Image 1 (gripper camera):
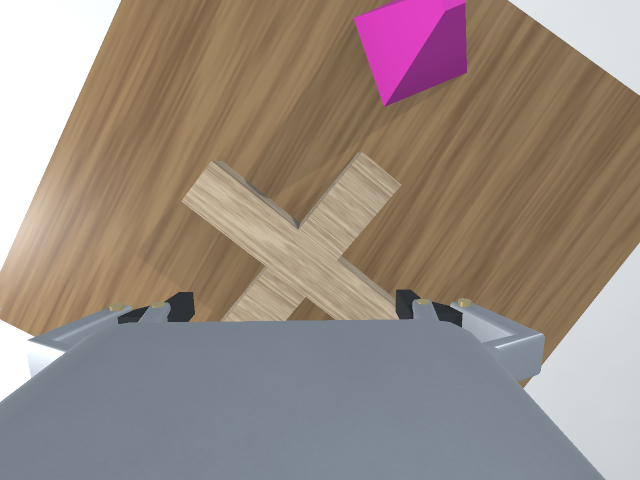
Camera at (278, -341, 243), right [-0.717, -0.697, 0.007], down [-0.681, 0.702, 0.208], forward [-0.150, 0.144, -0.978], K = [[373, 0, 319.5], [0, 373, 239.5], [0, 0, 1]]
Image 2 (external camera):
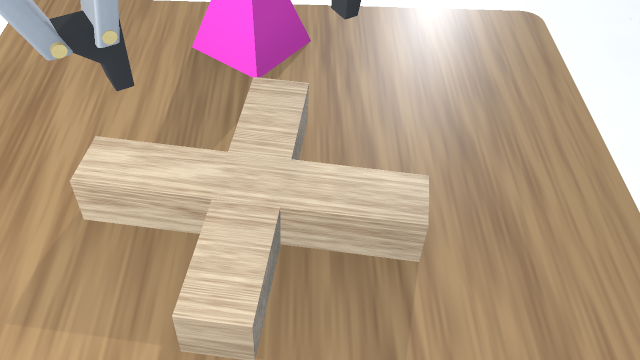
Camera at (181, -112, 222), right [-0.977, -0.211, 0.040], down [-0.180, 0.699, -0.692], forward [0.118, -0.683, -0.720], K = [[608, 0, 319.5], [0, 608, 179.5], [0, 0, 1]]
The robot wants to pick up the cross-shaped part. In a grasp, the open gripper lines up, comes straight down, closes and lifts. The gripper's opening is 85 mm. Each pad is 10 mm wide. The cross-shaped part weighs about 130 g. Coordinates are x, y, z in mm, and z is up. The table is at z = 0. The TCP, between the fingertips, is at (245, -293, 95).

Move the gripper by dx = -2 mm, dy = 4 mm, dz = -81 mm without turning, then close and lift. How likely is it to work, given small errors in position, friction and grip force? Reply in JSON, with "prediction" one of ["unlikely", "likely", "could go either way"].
{"prediction": "likely"}

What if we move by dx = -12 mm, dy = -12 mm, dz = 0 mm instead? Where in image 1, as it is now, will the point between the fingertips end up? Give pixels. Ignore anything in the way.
(335, 301)

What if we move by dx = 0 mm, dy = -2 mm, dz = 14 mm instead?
(295, 313)
